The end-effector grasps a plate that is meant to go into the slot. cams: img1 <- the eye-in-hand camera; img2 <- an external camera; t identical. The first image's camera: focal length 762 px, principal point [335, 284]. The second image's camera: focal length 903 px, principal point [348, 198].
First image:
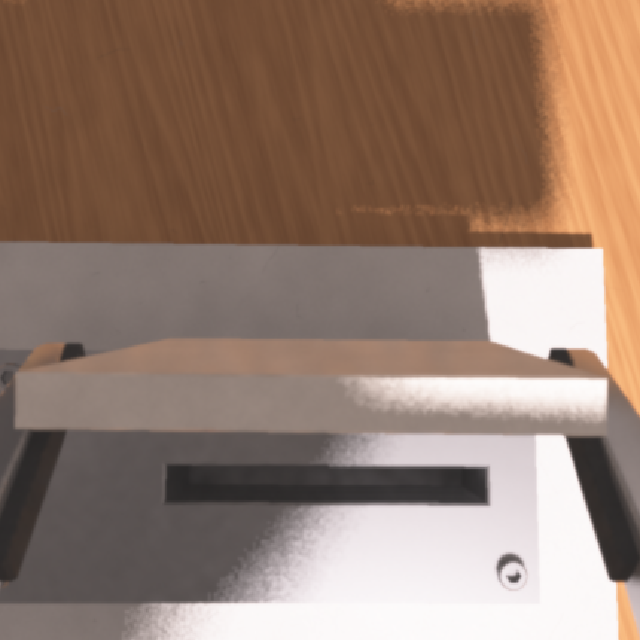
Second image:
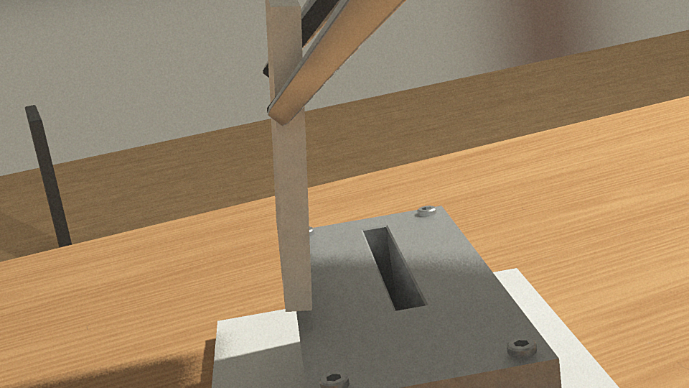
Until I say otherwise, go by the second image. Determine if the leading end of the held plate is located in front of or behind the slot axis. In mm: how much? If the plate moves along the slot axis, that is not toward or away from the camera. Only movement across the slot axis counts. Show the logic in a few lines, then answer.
Leading end at [292, 260], slot at [390, 262]
Gap along the axis ≈ 5.0 mm
Pushed straight in, it lands at [295, 278]
Its miss has a component of 1.0 px toward the viewer
Scale that way ≈ 1.34 px/mm
Offset = 1.0 / 1.34 = 0.7 mm
Answer: in front, 0.7 mm

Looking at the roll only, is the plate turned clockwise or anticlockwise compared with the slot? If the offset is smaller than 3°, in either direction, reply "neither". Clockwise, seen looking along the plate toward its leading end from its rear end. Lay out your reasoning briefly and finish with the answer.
Across its leading end, its midline runs from [280, 260] to [303, 259]
Matched to the slot, that would run from [280, 260] to [303, 259]
So it's rolled about 0°
Answer: neither

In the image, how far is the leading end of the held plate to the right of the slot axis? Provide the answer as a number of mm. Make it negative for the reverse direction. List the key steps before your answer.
Leading end at [292, 260], slot at [390, 262]
Gap along the axis ≈ 5.0 mm
Pushed straight in, it lands at [295, 278]
Its miss has a component of 96.3 px to the left
Scale that way ≈ 3.89 px/mm
Offset = 96.3 / 3.89 = 24.8 mm
Answer: -24.8

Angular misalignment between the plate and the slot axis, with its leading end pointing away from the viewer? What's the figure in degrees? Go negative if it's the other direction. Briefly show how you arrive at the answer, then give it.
Leading end at [292, 260]
50 mm back along its center line: [283, 64]
If it were straight, that would be at [258, 65]
The difference has a component of 1.2 px toward the viewer
At about 0.52 px/mm, that's 1.2 / 0.52 = 2.3 mm
Its rear end leans asin(2.3 / 50) = 3° that way, so its leading end points away from the viewer
Answer: +3
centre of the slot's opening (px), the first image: [327, 484]
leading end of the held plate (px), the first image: [330, 355]
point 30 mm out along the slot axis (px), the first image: [329, 508]
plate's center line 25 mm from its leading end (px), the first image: [324, 367]
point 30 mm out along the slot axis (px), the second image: [374, 149]
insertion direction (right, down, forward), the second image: [0.14, 0.95, 0.27]
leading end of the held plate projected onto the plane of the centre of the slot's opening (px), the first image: [330, 356]

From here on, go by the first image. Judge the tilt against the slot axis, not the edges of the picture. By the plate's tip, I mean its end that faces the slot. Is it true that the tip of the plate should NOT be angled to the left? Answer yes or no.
no

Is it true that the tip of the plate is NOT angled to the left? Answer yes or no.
yes
